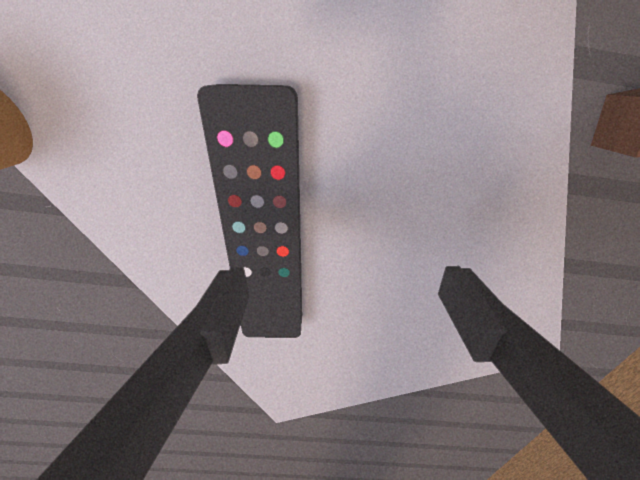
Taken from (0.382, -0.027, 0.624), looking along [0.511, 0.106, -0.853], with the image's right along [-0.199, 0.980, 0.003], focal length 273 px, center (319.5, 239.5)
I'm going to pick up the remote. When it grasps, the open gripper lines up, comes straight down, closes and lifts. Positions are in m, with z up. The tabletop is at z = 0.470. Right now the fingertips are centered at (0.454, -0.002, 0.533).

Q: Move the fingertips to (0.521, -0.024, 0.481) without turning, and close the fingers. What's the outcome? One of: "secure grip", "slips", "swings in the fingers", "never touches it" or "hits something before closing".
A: secure grip

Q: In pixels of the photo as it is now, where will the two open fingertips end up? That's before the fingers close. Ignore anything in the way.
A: (226, 300) and (344, 299)

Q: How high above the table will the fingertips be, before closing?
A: 0.011 m

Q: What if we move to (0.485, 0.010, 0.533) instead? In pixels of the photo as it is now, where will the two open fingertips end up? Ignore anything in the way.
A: (266, 333) and (435, 331)

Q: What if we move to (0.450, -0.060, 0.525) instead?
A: (113, 241) and (309, 240)

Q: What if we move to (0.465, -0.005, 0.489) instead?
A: (258, 246) and (399, 245)

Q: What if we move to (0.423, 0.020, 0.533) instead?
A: (311, 228) and (530, 226)

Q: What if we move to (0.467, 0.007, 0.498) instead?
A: (275, 260) and (422, 259)

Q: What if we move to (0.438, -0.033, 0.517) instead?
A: (186, 219) and (376, 217)

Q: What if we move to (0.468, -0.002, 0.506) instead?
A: (257, 268) and (411, 267)

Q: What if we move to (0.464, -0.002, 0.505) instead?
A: (257, 262) and (413, 260)
